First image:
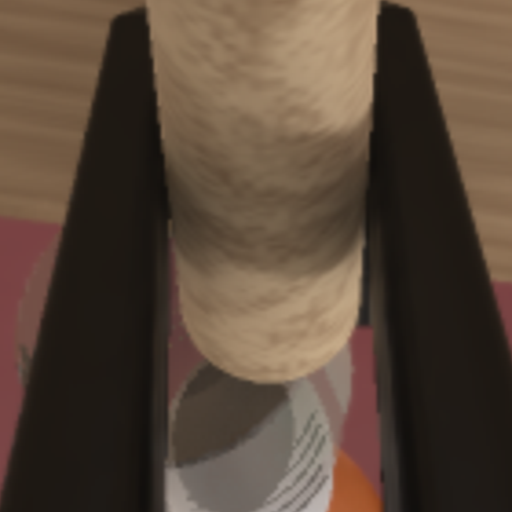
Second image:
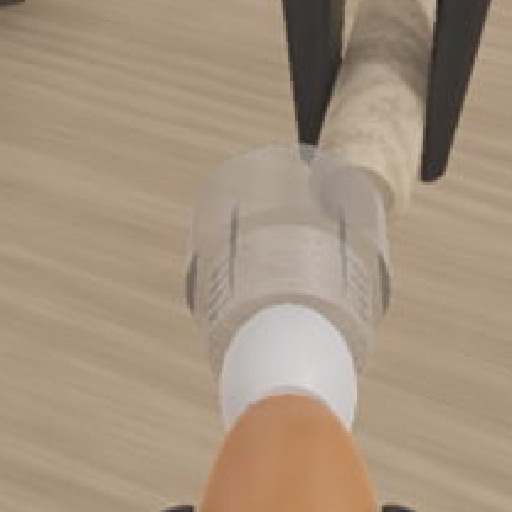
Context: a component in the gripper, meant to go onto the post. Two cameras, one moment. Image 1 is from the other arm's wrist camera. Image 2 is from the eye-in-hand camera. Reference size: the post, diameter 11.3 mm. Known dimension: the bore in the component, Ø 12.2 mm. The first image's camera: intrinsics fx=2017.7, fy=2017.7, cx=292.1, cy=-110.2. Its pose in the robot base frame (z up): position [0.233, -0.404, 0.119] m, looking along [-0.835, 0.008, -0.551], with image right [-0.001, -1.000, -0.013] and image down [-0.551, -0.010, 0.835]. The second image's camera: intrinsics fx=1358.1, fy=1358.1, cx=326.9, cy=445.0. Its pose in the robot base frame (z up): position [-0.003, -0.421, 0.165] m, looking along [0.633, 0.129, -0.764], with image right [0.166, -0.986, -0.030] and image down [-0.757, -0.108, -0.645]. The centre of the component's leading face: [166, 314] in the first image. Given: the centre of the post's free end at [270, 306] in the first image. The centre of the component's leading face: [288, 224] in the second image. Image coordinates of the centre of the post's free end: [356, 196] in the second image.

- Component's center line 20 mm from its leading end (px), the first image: [231, 429]
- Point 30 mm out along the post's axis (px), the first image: [274, 469]
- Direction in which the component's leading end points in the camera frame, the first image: [-0.19, -0.59, -0.79]
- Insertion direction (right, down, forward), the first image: [0.00, -0.58, -0.81]
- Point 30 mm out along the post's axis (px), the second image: [308, 392]
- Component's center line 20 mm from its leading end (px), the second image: [288, 349]
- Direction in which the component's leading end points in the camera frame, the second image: [-0.02, -0.72, 0.69]
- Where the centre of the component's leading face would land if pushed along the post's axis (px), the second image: [295, 200]
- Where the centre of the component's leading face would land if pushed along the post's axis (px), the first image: [163, 287]
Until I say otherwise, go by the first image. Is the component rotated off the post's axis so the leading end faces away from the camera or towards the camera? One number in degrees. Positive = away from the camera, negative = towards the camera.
2
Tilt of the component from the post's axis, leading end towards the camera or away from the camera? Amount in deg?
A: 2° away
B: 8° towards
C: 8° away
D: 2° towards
A
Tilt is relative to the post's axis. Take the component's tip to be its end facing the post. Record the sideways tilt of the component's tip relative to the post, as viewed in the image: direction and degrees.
Left, 11°
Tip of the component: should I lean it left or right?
Right.
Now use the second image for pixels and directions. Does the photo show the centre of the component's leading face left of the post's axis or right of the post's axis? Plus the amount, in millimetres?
6 mm left
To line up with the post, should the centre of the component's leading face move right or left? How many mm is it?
6 mm right
